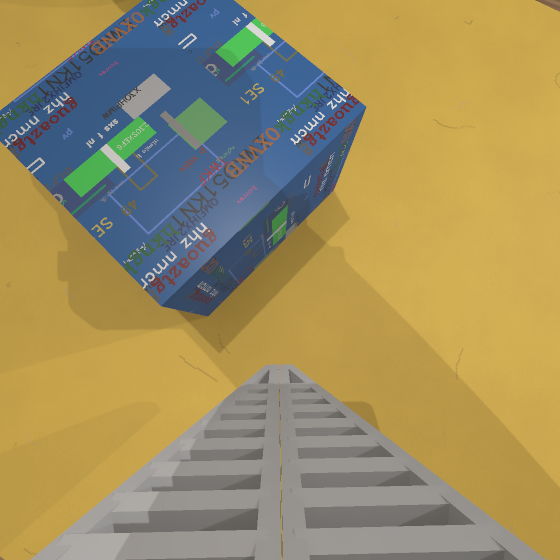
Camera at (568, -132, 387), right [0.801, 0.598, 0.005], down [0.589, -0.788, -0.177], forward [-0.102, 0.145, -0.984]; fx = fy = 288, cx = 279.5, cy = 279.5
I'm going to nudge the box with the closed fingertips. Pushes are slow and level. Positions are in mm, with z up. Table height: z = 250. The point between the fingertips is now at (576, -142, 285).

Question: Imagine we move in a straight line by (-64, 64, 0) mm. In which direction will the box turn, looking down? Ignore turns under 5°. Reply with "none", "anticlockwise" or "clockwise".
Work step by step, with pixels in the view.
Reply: The push goes from (279, 370) to (247, 135).
In the view, it goes mostly up.
The center of mass is at (200, 164). Projected to the push's height, it's at (195, 154).
The push's line passes right of the center of mass.
Pushing up, right of the center of mass, turns it counterclockwise.
Answer: anticlockwise

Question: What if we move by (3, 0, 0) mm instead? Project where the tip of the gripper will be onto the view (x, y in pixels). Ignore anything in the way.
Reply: (286, 375)

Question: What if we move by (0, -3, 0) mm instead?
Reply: (273, 378)
